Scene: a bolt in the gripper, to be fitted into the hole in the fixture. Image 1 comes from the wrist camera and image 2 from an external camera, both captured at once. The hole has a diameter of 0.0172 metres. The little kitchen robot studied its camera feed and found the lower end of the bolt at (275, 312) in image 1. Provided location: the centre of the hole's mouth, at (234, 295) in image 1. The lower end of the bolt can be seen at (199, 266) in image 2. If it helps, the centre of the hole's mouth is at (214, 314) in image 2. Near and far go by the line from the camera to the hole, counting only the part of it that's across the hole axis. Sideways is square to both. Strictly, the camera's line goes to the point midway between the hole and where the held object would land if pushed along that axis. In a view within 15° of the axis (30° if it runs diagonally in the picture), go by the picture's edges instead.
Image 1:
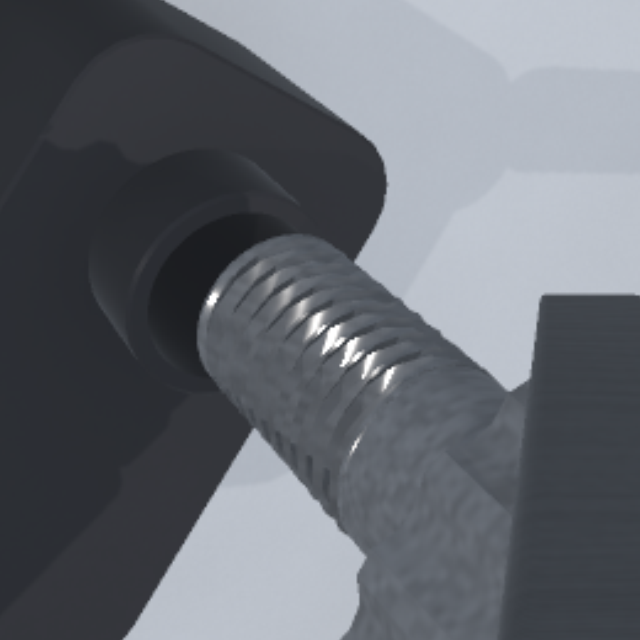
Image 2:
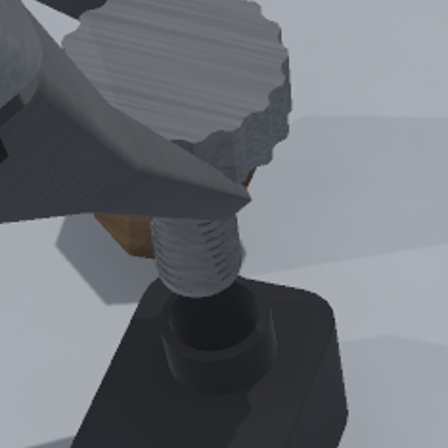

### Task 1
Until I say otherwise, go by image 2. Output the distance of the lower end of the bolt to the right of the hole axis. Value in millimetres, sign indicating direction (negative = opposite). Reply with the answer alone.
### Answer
-0.8
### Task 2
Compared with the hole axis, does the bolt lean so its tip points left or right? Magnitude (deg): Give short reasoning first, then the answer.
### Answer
Tip at (199, 266)
50 mm back along its center line: (176, 87)
If it were straight, that would be at (159, 87)
The difference has a component of 16.8 px right
At about 5.99 px/mm, that's 16.8 / 5.99 = 2.8 mm
Its rear end leans asin(2.8 / 50) = 3° that way, so its tip points left
Answer: 3° left
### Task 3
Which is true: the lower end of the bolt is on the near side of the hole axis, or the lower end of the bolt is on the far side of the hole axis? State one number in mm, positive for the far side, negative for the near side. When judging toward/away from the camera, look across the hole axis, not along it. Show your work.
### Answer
Image 2: tip at (199, 266), hole at (214, 314)
Image 1: tip at (275, 312), hole at (234, 295)
Let g be the gap along the axis, d the offset away from image 2's camera, and s the offset to the right in image 2
s ≈ -0.8 mm
In image 2 it looks 9.6 mm out along the axis: 0.61 g + 0.79 d = 9.6
In image 1 it looks 3.6 mm out along the axis: 0.58 g - 0.63 d + 0.52 s = 3.6
Solving: g = 10.9 mm, d = 3.7 mm
Answer: 3.7
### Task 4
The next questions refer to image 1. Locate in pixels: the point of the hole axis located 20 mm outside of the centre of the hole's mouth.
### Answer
(323, 398)
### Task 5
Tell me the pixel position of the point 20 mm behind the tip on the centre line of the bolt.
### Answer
(392, 426)
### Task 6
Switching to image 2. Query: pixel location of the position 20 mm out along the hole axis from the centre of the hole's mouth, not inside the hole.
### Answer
(200, 250)
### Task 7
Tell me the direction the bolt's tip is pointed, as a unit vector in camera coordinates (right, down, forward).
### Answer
[-0.10, 0.63, 0.77]
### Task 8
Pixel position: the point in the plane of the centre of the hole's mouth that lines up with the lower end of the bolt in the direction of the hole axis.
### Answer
(207, 301)
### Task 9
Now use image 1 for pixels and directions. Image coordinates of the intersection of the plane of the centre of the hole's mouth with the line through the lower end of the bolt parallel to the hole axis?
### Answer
(229, 261)
